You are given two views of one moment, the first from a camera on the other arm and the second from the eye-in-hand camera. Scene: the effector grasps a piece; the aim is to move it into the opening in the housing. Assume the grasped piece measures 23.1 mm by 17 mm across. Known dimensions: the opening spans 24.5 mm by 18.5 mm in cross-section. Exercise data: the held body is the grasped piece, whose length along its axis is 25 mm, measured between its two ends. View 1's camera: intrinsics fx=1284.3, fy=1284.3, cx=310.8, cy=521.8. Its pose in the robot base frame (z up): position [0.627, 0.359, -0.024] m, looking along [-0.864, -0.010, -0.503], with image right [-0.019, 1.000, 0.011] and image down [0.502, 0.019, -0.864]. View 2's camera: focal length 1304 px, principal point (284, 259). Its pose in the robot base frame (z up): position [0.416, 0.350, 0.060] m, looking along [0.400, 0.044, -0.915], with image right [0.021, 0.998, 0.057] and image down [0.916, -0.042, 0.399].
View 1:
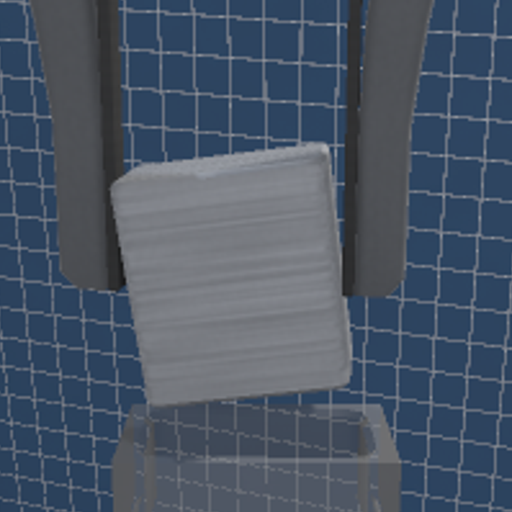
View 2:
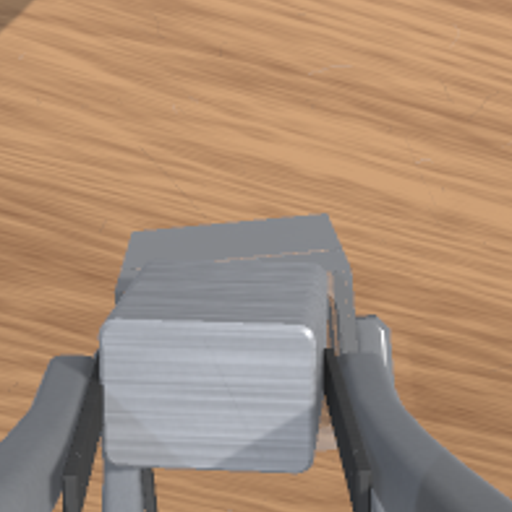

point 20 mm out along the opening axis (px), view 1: (257, 252)
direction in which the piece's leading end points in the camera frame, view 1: [0.12, 0.92, 0.37]
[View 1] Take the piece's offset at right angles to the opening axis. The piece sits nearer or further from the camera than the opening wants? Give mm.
Further, 7.4 mm.
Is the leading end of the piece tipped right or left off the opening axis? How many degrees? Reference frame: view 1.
right, 8°
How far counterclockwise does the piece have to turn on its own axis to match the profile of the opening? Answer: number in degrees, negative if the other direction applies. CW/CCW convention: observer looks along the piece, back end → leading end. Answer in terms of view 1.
5
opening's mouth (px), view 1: (257, 431)
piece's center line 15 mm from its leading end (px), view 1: (235, 252)
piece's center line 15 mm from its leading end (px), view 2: (218, 366)
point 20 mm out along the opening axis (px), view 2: (245, 425)
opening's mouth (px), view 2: (242, 370)
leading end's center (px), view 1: (254, 379)
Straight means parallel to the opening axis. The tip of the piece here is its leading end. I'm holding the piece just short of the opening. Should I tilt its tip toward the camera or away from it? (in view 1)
Toward the camera.
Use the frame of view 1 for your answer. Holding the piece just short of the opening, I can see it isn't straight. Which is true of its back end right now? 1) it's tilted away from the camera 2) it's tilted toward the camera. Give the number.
2
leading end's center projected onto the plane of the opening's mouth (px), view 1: (254, 414)
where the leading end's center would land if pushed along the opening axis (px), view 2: (234, 316)
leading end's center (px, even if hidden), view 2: (234, 325)
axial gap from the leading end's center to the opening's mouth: 4.2 mm
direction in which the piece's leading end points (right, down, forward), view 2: [0.08, -0.27, 0.96]
